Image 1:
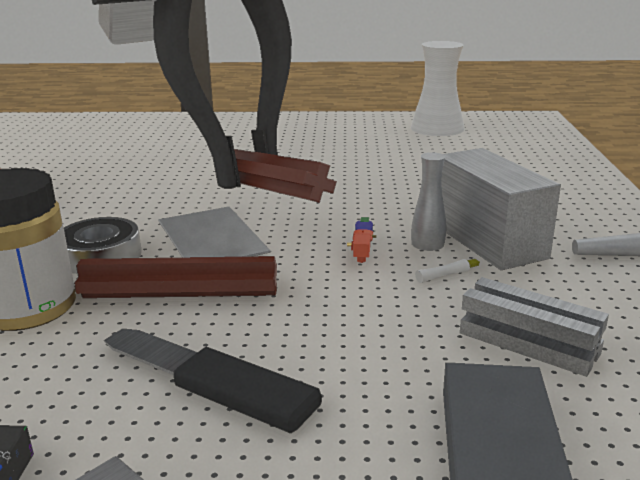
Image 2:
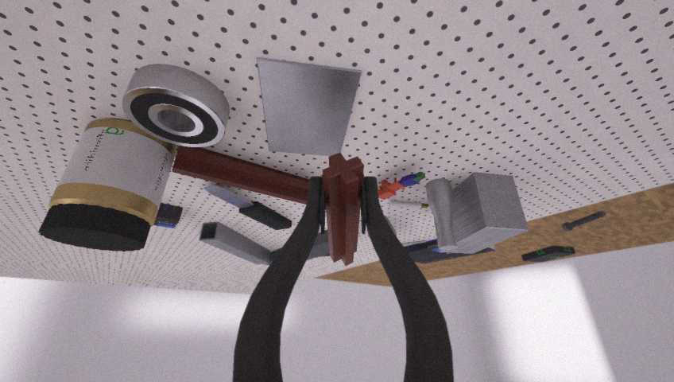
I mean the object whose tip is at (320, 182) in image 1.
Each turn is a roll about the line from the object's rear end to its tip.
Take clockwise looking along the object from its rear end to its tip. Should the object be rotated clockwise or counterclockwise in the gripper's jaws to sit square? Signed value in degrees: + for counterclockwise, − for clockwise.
-27
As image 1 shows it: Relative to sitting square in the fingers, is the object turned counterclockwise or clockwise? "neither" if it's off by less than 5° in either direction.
clockwise
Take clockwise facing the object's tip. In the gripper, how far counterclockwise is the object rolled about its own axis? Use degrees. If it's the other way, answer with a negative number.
-27
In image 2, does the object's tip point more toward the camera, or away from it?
away
